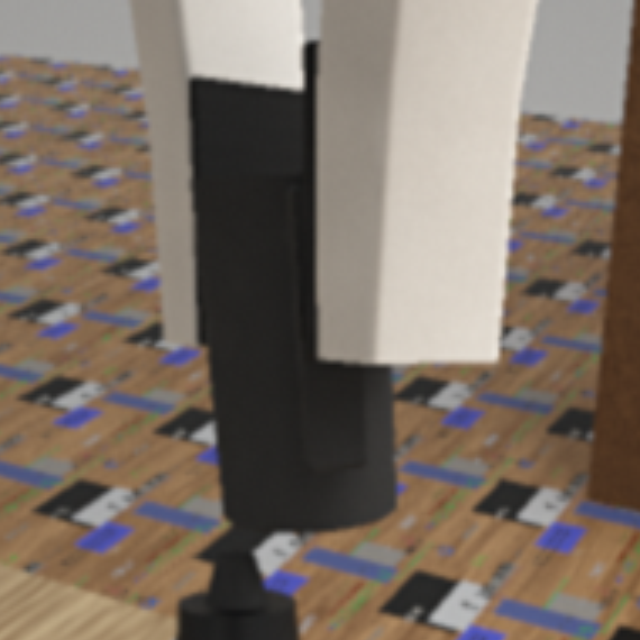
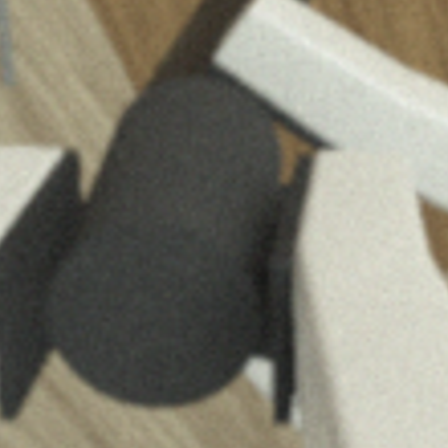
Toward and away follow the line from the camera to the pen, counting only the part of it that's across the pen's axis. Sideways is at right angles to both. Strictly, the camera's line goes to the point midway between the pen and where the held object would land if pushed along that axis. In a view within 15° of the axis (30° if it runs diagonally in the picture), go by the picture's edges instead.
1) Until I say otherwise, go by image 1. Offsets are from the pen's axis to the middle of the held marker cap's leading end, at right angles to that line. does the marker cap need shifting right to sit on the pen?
no
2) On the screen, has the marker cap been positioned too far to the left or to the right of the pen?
It has been positioned too far to the right.
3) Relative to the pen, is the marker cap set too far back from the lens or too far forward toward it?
Too far forward toward the lens, 1.1 mm.
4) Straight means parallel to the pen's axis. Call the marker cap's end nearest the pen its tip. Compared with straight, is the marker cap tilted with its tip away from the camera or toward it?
It's tilted with its tip away from the camera.
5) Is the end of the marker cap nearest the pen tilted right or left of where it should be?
right
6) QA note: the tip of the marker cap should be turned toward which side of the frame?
Left
